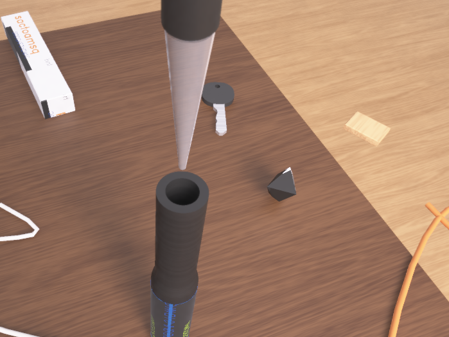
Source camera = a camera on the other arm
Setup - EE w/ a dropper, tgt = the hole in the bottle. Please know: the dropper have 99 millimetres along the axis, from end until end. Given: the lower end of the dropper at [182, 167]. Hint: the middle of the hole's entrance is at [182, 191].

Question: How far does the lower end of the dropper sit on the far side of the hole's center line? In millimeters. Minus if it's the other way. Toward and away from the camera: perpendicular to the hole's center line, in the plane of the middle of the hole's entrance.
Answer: -2.4

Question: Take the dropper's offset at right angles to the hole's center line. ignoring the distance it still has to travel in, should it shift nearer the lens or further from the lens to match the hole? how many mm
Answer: further from the lens, 2.4 mm

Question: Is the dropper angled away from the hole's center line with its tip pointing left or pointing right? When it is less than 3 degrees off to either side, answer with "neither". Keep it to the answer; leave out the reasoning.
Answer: neither

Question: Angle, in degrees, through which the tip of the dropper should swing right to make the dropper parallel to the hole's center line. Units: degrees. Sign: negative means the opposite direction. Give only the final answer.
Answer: -0.9

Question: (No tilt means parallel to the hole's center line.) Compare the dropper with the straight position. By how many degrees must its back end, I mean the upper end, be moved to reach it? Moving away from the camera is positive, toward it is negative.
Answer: +8.0°

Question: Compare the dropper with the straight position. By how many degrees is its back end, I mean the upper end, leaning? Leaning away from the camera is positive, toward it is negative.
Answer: -8.0°
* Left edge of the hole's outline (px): [165, 190]
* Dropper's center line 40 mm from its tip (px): [188, 57]
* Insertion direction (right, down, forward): [-0.02, 0.58, 0.82]
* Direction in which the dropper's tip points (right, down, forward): [0.00, 0.46, 0.89]
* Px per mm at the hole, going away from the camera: 2.5
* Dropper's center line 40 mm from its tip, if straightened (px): [192, 39]
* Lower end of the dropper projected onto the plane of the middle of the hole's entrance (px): [179, 197]
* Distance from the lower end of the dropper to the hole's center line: 2.5 mm
